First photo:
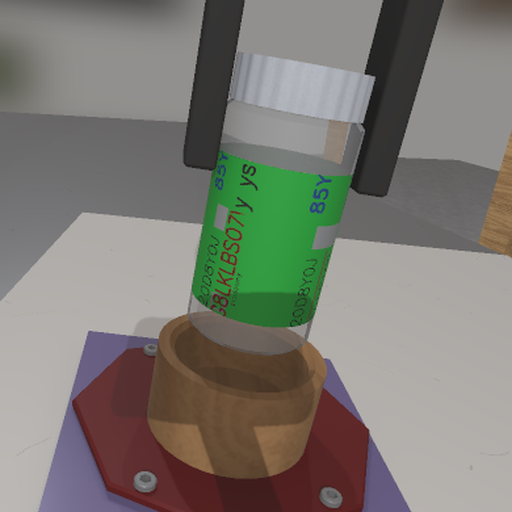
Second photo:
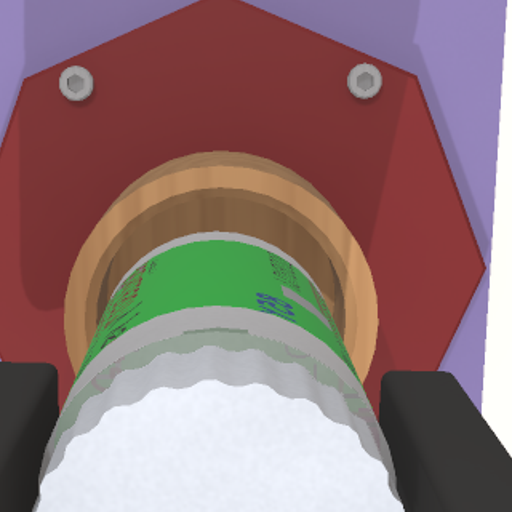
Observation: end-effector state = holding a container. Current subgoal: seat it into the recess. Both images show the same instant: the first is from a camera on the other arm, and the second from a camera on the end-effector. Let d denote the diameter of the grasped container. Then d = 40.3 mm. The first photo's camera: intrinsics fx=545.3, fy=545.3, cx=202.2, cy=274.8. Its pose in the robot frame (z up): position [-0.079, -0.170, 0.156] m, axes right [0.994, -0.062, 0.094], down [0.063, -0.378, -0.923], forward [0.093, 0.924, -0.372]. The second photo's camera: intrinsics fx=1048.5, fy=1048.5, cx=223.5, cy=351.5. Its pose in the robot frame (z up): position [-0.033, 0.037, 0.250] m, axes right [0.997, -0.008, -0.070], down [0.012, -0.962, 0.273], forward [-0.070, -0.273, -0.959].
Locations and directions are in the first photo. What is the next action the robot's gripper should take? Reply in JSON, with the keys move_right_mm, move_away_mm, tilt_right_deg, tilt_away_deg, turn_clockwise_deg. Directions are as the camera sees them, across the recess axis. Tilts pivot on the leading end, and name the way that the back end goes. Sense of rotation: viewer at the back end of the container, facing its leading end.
{"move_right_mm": 0.4, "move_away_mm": 1.3, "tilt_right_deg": 0, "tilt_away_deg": 0, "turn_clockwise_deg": 0}

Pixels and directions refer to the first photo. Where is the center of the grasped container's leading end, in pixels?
(246, 326)

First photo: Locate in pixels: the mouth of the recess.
(242, 349)

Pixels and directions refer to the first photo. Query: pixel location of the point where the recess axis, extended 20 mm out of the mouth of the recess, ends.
(254, 296)

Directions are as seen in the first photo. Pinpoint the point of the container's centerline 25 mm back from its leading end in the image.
(262, 255)

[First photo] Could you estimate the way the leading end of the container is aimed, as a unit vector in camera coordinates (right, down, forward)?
[-0.17, 0.92, 0.36]

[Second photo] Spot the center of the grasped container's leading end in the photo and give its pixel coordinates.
(217, 344)

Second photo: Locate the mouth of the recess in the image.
(221, 324)

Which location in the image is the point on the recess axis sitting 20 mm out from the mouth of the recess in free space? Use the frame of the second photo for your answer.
(221, 354)

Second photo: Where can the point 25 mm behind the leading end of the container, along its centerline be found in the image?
(217, 388)

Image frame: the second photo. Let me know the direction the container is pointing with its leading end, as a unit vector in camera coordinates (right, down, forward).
[-0.01, -0.27, 0.96]

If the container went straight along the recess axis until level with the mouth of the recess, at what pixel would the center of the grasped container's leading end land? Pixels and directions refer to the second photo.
(217, 330)

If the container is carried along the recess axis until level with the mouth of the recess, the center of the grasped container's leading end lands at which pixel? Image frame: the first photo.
(241, 351)

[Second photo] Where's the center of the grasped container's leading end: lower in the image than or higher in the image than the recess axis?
Lower

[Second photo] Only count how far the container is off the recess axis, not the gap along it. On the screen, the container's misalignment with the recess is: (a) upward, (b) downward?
(b) downward
